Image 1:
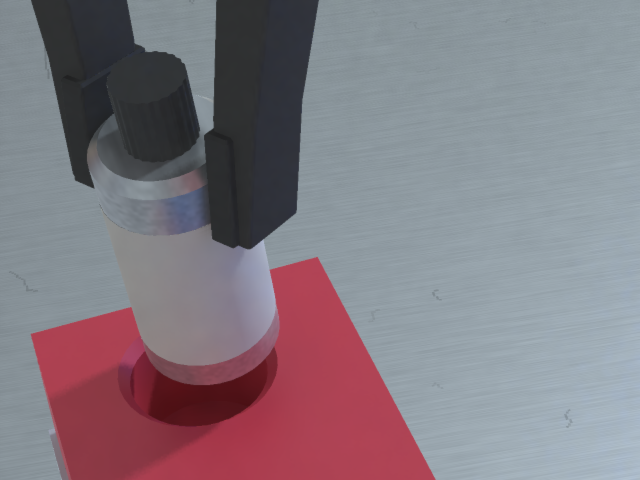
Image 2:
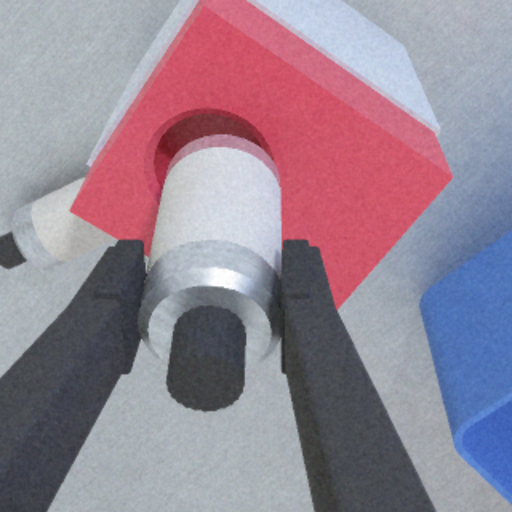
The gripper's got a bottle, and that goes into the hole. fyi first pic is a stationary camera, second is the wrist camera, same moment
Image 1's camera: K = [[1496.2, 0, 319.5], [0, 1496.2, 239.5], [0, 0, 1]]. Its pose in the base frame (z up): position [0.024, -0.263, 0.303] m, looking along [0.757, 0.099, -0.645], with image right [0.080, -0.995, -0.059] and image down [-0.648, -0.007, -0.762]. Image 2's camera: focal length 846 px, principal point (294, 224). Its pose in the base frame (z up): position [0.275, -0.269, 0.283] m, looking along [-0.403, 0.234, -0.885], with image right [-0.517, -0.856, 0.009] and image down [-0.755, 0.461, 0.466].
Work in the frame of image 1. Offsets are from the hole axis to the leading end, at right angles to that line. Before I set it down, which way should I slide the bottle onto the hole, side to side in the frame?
Left
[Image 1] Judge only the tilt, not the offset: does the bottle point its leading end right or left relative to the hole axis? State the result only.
right
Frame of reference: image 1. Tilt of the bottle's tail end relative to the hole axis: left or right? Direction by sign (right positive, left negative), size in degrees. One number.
-4
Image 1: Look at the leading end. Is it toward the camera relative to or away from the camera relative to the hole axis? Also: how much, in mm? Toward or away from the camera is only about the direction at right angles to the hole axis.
1.7 mm toward
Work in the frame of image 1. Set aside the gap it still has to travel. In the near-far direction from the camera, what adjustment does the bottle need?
Move it farther from the camera.
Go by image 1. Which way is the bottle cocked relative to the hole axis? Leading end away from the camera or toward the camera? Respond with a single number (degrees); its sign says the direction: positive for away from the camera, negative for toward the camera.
5
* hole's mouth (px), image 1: (197, 367)
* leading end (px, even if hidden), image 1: (213, 338)
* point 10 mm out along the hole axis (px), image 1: (191, 328)
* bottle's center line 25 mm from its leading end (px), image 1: (189, 243)
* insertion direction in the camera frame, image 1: [0.06, 0.76, 0.65]
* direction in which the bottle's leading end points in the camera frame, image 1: [0.11, 0.69, 0.72]
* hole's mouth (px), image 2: (209, 170)
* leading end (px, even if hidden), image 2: (223, 180)
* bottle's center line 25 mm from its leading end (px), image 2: (217, 247)
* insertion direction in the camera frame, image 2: [-0.01, -0.47, 0.88]
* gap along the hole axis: 8.5 mm
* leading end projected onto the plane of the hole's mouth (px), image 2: (226, 164)
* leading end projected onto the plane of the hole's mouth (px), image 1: (218, 371)
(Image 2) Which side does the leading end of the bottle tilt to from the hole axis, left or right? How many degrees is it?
2° left
